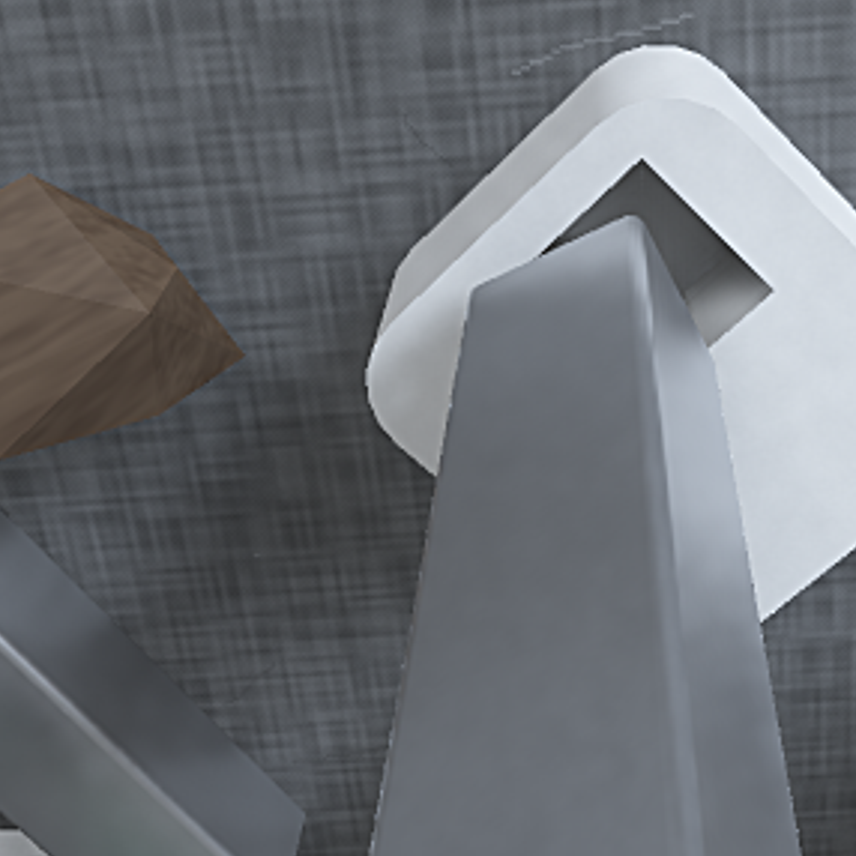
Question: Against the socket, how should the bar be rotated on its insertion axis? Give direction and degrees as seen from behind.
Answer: Anticlockwise 18.2°
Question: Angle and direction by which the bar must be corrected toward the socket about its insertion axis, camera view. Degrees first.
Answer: 18.2° counterclockwise
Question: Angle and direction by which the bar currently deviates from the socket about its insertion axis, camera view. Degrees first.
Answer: 18.2° clockwise
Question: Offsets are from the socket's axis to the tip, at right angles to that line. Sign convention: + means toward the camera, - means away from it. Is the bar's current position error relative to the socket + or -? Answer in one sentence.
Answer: The error is -.
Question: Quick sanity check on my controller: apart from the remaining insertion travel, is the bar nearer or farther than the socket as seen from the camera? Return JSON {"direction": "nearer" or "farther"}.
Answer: {"direction": "farther"}
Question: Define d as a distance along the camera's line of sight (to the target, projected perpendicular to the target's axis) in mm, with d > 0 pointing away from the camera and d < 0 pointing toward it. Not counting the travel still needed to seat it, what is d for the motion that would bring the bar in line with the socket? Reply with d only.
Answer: -2
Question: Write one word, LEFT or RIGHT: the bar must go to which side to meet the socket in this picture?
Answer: RIGHT
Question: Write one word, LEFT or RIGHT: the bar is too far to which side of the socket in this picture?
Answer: LEFT
